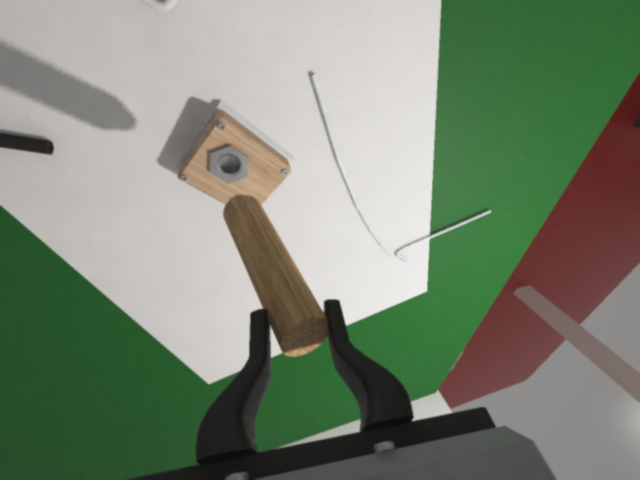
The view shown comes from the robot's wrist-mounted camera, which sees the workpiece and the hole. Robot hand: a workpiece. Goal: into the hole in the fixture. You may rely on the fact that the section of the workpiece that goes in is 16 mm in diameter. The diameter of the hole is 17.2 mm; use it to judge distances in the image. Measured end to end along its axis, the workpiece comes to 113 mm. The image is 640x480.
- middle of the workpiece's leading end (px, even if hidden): (239, 204)
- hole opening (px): (229, 165)
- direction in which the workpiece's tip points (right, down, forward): [-0.44, -0.49, 0.76]
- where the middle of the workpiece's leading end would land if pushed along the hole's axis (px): (237, 164)
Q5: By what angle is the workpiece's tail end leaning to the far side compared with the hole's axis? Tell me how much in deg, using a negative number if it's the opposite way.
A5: -8
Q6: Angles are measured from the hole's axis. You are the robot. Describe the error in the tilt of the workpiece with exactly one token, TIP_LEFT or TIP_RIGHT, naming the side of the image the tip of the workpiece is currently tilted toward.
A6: TIP_LEFT
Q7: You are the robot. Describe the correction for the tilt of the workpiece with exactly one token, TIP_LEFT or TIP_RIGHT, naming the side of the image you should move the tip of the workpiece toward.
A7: TIP_RIGHT
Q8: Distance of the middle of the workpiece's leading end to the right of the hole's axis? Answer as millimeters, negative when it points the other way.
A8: 6.5
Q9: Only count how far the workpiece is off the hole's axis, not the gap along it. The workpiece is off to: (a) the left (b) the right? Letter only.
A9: b
